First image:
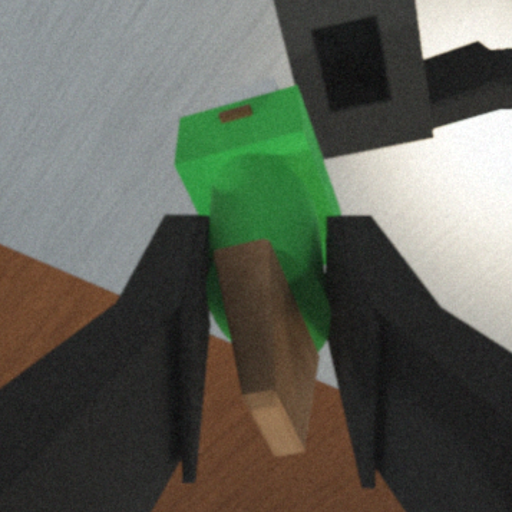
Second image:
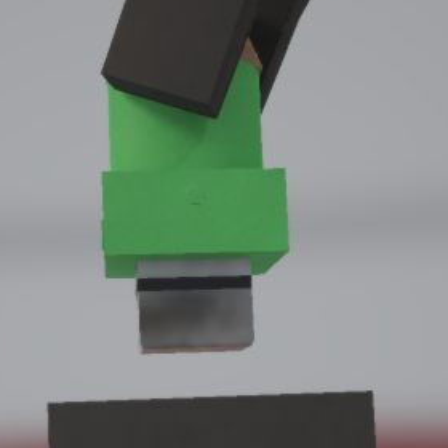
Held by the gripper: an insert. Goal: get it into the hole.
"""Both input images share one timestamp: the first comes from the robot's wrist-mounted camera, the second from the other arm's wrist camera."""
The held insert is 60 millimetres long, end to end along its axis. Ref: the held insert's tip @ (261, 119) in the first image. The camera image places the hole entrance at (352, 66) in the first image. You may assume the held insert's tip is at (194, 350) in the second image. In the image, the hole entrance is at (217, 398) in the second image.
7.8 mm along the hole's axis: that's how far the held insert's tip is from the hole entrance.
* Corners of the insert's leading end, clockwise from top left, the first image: (221, 91), (273, 76), (299, 146), (249, 159)
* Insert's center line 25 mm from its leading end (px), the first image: (265, 212)
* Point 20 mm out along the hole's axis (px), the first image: (368, 129)
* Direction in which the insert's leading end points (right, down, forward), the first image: [0.05, -0.54, 0.84]
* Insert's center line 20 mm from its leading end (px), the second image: (189, 222)
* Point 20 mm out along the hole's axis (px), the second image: (210, 247)
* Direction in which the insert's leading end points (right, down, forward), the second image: [0.04, 1.00, -0.08]
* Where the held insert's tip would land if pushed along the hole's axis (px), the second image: (196, 401)
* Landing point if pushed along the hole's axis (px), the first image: (260, 96)

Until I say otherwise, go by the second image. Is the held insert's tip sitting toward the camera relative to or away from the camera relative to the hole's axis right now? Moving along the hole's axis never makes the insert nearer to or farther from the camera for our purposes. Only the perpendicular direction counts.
Away

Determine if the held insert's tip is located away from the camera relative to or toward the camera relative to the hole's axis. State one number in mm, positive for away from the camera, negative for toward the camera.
+18

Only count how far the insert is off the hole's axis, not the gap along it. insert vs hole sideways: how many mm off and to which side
3 mm, left

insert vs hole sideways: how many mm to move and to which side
3 mm, right

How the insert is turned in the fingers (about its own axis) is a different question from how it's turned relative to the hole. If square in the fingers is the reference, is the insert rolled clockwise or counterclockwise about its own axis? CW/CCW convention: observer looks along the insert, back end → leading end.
Counterclockwise
